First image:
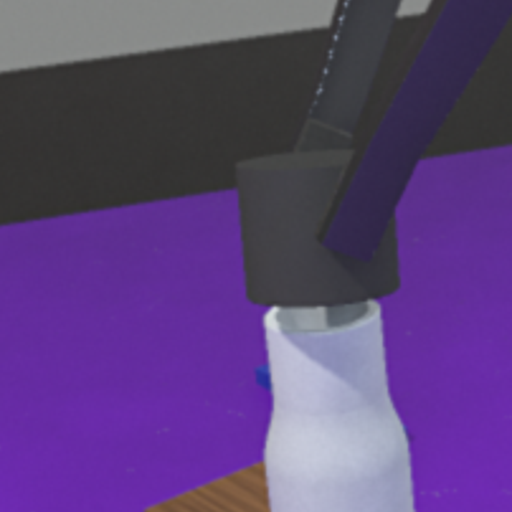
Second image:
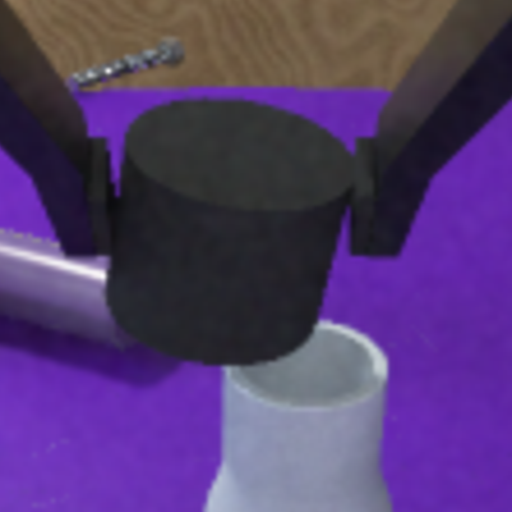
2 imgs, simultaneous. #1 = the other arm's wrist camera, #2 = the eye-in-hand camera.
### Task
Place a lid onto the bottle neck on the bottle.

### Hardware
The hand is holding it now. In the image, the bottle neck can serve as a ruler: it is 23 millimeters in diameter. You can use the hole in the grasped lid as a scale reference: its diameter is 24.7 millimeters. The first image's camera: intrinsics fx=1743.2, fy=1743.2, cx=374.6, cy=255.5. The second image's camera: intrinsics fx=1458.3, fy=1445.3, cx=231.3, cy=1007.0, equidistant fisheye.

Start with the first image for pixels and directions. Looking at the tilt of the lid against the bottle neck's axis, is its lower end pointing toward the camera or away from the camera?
toward
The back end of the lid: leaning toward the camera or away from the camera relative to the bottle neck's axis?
away
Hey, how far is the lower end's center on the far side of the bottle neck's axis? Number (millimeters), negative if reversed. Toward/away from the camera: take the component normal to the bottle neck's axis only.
-13.3
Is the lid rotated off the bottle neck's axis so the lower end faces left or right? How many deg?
left, 1.6°
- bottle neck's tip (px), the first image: (322, 311)
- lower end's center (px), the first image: (323, 292)
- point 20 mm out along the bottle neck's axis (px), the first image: (312, 216)
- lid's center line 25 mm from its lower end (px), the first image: (313, 161)
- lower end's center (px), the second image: (211, 303)
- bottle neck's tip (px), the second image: (306, 361)
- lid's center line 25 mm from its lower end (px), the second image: (240, 153)
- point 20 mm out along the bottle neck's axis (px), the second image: (311, 243)
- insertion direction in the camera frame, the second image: [0.00, 0.49, 0.87]
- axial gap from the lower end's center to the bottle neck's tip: 8.9 mm
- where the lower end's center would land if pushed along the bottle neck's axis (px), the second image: (212, 353)
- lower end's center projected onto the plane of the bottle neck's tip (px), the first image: (327, 335)
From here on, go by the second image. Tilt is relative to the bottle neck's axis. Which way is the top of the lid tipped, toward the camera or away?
toward
